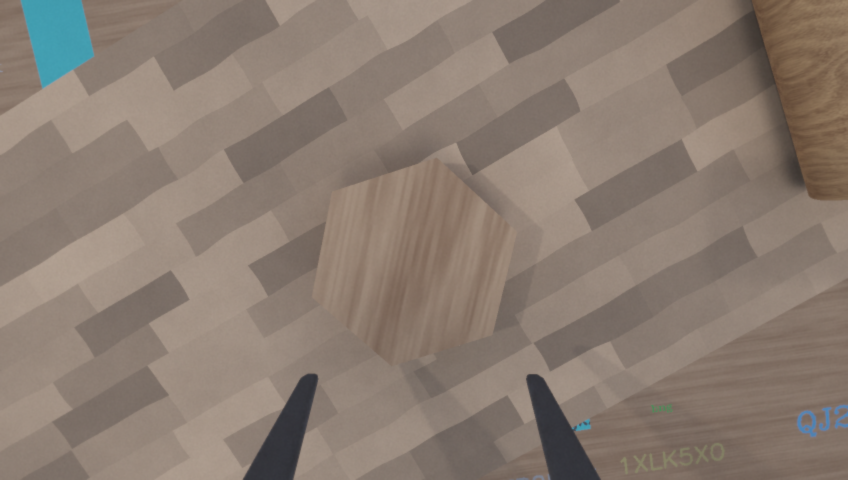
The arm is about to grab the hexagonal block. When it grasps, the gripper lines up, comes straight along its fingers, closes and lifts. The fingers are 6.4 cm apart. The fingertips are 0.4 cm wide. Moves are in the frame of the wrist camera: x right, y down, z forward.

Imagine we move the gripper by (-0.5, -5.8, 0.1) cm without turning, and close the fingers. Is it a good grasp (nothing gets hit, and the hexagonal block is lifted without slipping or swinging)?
No
